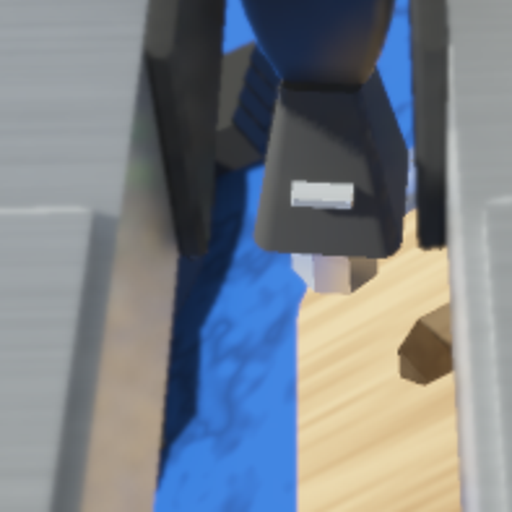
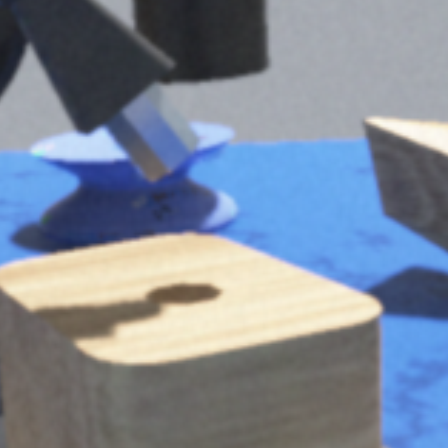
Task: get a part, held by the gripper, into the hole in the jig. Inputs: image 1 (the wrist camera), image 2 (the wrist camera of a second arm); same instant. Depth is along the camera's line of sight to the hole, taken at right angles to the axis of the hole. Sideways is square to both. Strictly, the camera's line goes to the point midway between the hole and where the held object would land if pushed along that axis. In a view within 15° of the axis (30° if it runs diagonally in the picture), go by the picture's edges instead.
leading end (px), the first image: [337, 259]
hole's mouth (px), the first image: [437, 343]
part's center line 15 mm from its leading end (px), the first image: [330, 144]
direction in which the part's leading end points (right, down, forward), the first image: [0.02, 0.75, 0.66]
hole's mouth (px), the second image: [183, 293]
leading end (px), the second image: [174, 161]
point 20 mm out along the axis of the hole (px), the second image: [173, 116]
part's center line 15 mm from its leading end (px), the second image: [88, 56]
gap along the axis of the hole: 14.7 mm
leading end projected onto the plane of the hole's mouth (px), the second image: [181, 288]
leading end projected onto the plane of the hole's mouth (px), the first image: [431, 363]

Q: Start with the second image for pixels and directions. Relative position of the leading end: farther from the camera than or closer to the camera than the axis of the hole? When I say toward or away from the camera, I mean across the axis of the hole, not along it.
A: farther

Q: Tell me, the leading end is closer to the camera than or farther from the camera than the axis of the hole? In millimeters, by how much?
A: 2.1 mm farther

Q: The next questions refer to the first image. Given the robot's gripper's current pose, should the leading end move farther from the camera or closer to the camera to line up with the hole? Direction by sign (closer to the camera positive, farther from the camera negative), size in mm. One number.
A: -1.5
